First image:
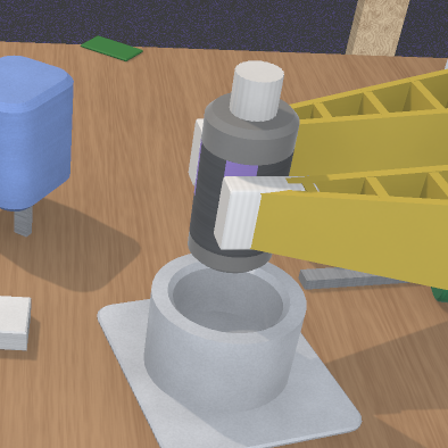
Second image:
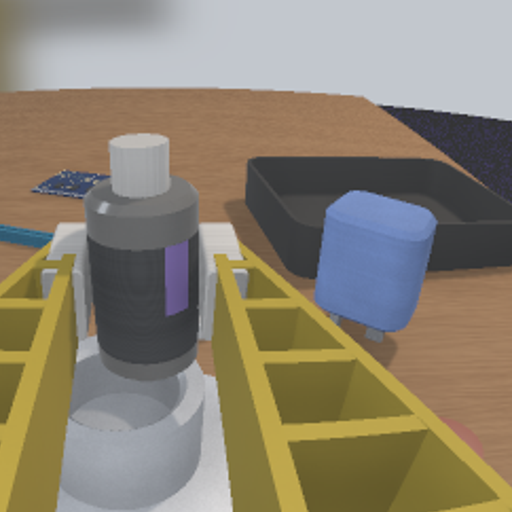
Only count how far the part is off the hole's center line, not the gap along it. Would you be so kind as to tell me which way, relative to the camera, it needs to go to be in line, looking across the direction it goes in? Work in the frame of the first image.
Toward the camera
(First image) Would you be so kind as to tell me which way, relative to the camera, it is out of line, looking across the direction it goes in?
Away from the camera
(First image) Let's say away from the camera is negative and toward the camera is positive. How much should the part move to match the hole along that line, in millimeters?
+9 mm
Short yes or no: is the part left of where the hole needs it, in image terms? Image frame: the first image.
Yes
